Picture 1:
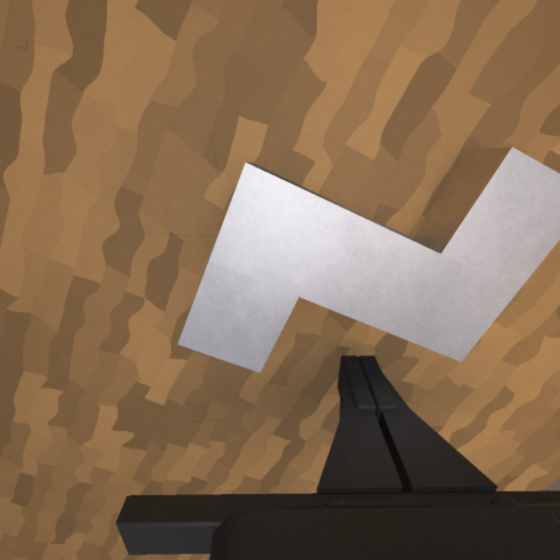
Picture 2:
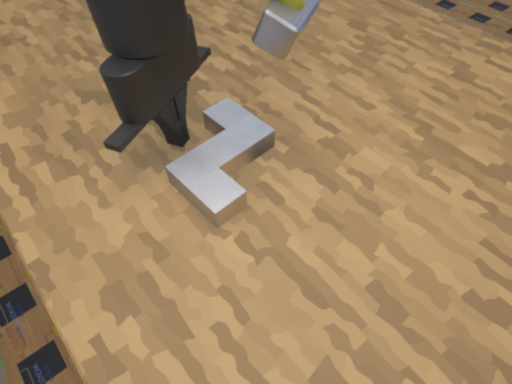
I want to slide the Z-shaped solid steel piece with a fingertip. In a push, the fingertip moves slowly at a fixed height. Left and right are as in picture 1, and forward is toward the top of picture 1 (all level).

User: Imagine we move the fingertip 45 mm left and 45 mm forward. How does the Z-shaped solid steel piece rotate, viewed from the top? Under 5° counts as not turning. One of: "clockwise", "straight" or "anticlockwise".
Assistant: clockwise
